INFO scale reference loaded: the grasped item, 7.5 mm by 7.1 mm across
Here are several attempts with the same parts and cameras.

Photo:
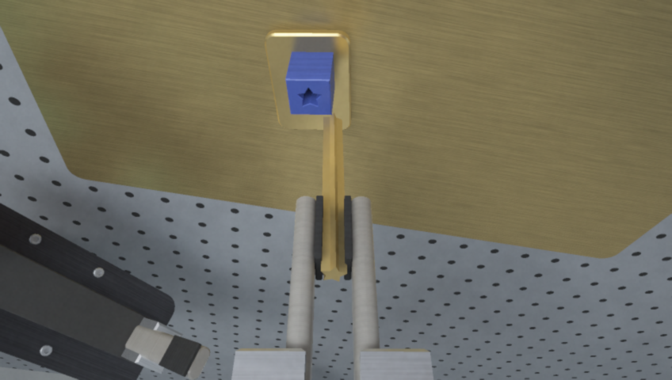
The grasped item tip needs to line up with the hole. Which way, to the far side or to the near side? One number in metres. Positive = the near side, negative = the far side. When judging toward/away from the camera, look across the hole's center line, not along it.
0.0059

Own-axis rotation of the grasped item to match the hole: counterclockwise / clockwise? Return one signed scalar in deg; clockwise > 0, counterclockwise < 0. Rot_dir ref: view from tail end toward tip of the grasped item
-12

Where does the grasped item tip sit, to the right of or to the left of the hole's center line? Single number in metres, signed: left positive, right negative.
-0.0101

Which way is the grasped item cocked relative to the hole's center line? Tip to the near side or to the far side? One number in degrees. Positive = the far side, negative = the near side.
6
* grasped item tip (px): (332, 120)
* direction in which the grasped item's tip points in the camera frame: [-0.01, -0.71, 0.70]

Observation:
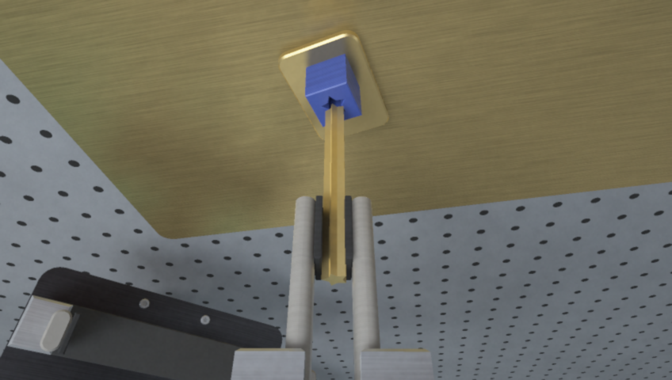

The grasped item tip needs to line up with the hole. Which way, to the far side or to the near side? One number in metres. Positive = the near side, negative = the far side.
0.0014

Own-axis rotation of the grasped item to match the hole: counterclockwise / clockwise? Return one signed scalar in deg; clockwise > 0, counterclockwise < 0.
-2

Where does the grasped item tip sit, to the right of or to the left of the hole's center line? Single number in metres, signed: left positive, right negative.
-0.0005

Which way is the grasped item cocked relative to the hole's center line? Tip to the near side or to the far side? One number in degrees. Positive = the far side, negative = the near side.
0
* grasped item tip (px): (335, 110)
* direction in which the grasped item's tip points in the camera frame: [0.00, -0.78, 0.62]

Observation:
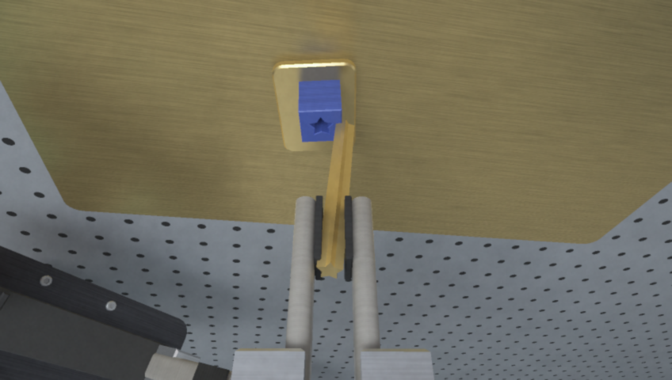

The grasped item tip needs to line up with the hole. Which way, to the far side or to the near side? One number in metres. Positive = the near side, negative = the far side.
-0.0002

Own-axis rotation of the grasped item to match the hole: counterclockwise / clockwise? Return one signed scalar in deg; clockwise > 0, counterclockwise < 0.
-6

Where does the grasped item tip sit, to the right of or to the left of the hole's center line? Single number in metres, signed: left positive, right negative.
-0.0096

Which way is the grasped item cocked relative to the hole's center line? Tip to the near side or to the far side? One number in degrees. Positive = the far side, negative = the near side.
11
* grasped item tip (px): (344, 126)
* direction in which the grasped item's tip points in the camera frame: [0.07, -0.67, 0.74]

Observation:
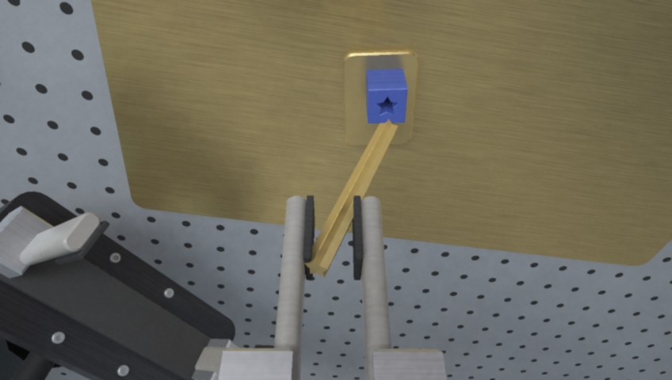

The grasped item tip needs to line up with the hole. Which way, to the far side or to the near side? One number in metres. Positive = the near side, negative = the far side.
-0.0053

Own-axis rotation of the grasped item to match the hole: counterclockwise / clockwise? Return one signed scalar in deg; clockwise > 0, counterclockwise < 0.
3

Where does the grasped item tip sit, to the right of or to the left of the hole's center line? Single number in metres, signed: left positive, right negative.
0.0005
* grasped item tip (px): (388, 127)
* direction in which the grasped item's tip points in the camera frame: [0.37, -0.65, 0.66]

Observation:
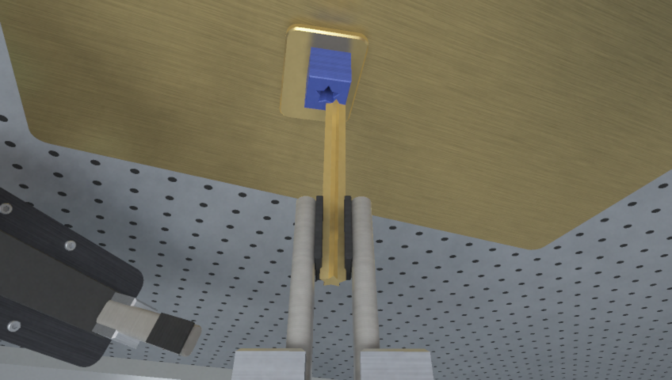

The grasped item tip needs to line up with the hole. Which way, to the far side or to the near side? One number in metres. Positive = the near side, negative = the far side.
-0.0049

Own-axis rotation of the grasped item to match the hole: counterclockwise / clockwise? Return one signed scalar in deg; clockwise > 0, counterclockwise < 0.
4

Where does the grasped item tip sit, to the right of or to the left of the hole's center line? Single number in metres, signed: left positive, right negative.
-0.0034

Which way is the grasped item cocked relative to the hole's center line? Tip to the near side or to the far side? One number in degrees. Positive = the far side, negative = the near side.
0
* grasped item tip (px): (335, 106)
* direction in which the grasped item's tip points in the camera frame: [0.01, -0.81, 0.58]

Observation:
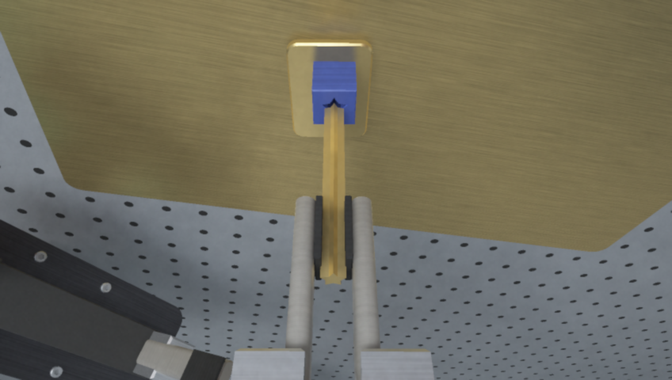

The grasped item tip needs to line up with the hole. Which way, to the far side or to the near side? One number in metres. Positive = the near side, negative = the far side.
0.0000

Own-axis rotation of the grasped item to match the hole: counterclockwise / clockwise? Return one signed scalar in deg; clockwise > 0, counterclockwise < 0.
0

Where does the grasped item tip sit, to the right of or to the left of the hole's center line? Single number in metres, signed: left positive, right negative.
0.0000

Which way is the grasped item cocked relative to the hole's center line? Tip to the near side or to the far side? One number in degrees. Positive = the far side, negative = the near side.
0
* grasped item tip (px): (334, 110)
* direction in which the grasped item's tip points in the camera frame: [0.00, -0.78, 0.62]
